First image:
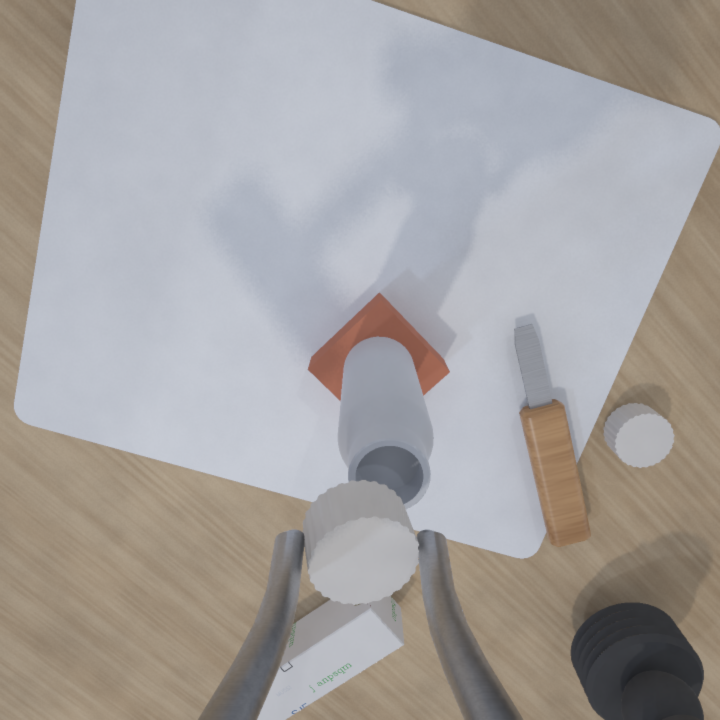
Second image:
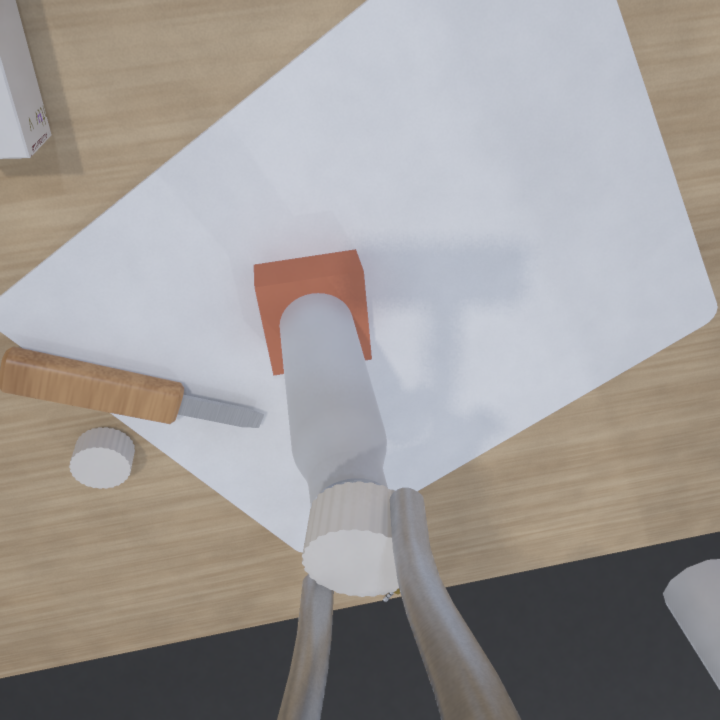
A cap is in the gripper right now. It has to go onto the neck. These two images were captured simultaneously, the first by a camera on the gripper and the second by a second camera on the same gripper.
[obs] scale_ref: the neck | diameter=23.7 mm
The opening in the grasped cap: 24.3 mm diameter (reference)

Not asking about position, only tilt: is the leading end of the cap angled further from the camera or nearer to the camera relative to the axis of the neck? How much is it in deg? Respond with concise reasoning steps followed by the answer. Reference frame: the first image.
Leading end at [354, 523]
10 mm back along its center line: [361, 549]
If it were straight, that would be at [354, 544]
The difference has a component of 5.7 px further from the camera
At about 3.48 px/mm, that's 5.7 / 3.48 = 1.6 mm
Its rear end leans asin(1.6 / 10) = 9° that way, so its leading end points nearer to the camera
So: Nearer, 9°
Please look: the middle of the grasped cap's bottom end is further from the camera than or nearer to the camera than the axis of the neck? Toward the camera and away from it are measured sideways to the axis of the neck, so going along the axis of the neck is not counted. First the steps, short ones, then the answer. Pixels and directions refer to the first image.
The first image: leading end at [354, 523], neck at [389, 477]
The second image: leading end at [362, 517], neck at [351, 508]
Let g be the gap along the axis, d the offset away from the first image's camera, and s the offset to the right in the first image
s ≈ -10.0 mm
In the first image it looks 11.2 mm out along the axis: 0.46 g + 0.89 d + 0.06 s = 11.2
In the second image it looks 2.8 mm out along the axis: 0.76 g - 0.45 d + 0.47 s = 2.8
Solving: g = 13.6 mm, d = 6.2 mm
So: Further
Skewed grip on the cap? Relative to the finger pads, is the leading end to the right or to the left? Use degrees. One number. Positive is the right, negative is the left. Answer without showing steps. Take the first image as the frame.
-10
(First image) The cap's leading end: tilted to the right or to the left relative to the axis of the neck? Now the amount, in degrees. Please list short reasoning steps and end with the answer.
Leading end at [354, 523]
10 mm back along its center line: [361, 549]
If it were straight, that would be at [354, 544]
The difference has a component of 6.7 px to the right
At about 3.99 px/mm, that's 6.7 / 3.99 = 1.7 mm
Its rear end leans asin(1.7 / 10) = 10° that way, so its leading end points to the left
So: Left, 10°
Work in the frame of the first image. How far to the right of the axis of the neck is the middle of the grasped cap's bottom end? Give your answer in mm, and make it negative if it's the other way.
-10.0
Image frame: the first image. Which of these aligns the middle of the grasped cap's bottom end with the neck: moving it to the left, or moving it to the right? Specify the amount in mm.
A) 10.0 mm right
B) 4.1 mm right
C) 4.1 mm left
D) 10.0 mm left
A
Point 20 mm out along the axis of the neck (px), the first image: [393, 513]
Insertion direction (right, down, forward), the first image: [0.00, -0.28, 0.96]
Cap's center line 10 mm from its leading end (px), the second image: [359, 549]
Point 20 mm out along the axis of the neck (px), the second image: [362, 565]
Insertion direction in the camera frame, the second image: [-0.16, -0.57, 0.80]
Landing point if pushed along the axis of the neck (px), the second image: [354, 479]
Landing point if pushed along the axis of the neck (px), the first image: [355, 497]
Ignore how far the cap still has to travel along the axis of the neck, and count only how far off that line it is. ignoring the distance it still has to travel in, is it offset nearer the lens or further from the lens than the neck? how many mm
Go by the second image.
nearer the lens, 11.5 mm
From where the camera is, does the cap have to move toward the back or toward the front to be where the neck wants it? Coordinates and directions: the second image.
back
